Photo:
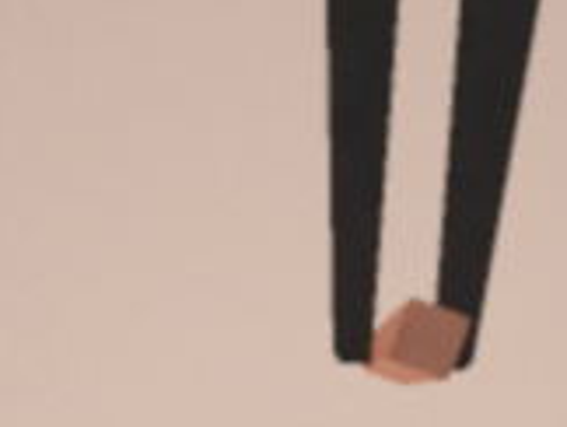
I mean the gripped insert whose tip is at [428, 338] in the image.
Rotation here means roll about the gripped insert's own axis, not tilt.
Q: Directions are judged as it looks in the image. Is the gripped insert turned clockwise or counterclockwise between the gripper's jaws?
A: clockwise

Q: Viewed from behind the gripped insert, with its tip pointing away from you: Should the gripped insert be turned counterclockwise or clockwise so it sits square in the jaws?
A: clockwise

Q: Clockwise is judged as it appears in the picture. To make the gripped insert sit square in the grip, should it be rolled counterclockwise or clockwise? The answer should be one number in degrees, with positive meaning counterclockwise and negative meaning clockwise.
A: +16
